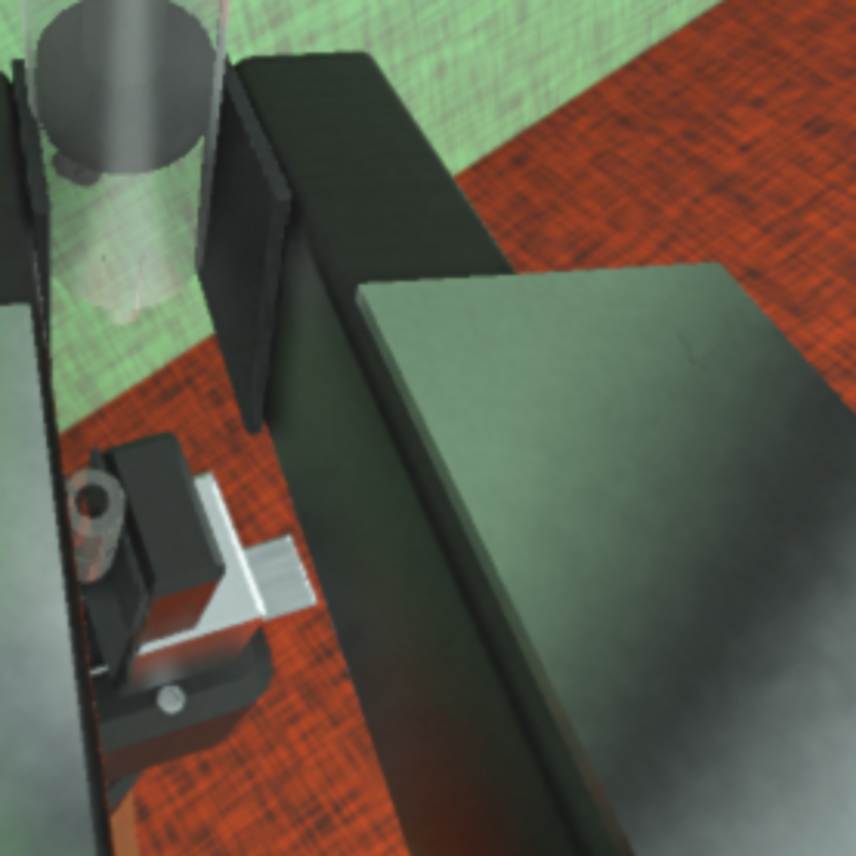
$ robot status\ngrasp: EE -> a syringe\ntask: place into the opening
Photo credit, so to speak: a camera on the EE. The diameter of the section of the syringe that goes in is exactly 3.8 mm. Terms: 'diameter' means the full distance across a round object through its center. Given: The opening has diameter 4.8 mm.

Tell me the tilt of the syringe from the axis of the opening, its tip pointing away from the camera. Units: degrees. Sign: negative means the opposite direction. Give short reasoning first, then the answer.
If it were straight, the syringe would be seen about 27° from end-on
It's seen about 30° from end-on
Its rear end leans 30 - 27 = 3° further from the camera, so its tip points nearer to the camera
=> -3
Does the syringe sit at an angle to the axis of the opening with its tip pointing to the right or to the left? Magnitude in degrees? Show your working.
Tip at [122, 311]
30 mm back along its center line: [123, 119]
If it were straight, that would be at [153, 137]
The difference has a component of 32.6 px to the left
At about 12.7 px/mm, that's 32.6 / 12.7 = 2.6 mm
Its rear end leans asin(2.6 / 30) = 5° that way, so its tip points to the right
=> 5° right
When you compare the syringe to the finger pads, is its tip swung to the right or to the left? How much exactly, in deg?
4° right
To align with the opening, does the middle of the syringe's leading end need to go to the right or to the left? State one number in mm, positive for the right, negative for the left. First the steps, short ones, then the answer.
Tip at [122, 311], opening at [92, 501]
Gap along the axis ≈ 56.2 mm
Pushed straight in, it lands at [89, 499]
Its miss has a component of 3.1 px to the left
Scale that way ≈ 7.39 px/mm
Offset = 3.1 / 7.39 = 0.4 mm
=> 0.4
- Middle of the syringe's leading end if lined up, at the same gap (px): [126, 313]
